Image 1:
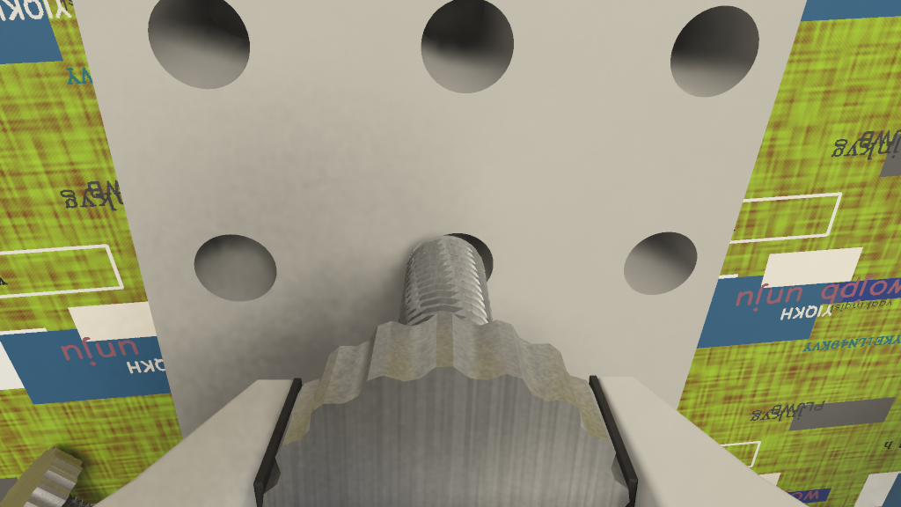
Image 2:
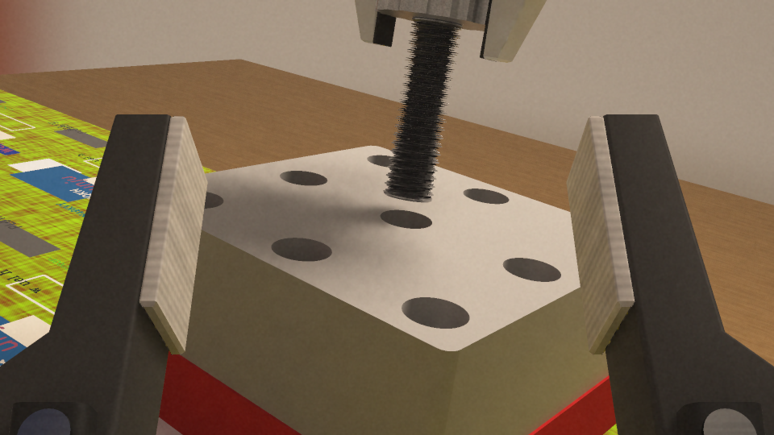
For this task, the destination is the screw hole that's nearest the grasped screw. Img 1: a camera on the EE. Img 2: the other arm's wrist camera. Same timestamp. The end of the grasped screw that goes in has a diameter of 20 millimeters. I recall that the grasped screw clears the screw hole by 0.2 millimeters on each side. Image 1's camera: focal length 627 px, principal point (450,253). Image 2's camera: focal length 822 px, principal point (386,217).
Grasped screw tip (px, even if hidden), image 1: (445,270)
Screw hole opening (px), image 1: (455,266)
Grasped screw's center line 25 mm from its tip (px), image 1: (445,317)
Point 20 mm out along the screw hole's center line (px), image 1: (463,311)
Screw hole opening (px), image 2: (406,219)
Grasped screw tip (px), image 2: (407,197)
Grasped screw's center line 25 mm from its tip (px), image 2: (418,134)
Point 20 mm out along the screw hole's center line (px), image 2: (413,169)
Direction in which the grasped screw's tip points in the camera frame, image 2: [-0.16, 0.97, 0.16]
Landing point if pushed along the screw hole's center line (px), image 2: (405,214)
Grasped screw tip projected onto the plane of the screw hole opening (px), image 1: (442,255)

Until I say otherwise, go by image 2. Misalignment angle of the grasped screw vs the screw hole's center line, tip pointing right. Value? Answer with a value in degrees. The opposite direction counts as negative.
-1

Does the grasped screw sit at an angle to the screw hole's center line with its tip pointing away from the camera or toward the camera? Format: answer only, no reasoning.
Toward

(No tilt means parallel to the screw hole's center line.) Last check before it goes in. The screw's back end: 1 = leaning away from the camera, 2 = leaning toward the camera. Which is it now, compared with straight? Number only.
1

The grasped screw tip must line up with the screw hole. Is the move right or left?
Right

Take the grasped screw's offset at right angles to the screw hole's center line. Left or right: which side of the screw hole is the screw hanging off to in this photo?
left

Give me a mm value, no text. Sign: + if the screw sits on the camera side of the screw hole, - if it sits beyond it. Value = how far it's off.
-4.9
